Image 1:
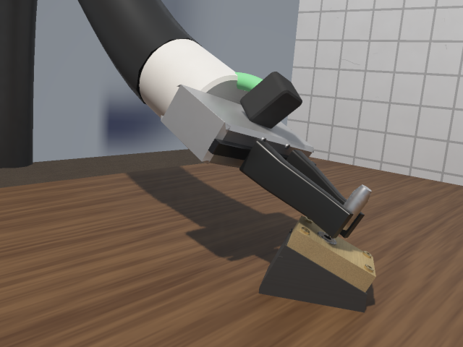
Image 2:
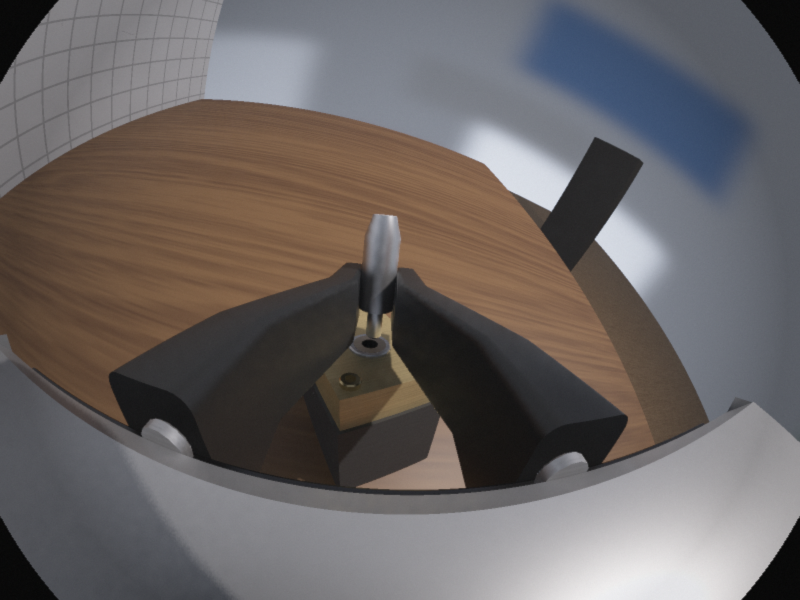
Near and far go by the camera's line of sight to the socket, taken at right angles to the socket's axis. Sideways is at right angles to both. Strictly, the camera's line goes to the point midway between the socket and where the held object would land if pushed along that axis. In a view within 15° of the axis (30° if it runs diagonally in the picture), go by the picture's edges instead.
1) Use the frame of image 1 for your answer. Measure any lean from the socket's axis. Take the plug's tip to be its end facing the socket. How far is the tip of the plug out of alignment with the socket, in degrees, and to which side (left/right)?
3.6 degrees, left
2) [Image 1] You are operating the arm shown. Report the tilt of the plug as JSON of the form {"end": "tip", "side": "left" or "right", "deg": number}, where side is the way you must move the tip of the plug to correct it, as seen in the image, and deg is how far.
{"end": "tip", "side": "right", "deg": 3.6}
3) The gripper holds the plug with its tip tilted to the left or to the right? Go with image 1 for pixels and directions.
The tip is tilted to the left.
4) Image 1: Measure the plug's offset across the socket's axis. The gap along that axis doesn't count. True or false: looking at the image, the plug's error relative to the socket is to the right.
True
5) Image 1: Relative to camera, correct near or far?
Far
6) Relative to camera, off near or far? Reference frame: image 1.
Near
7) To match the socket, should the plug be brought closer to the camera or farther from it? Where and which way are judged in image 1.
Farther
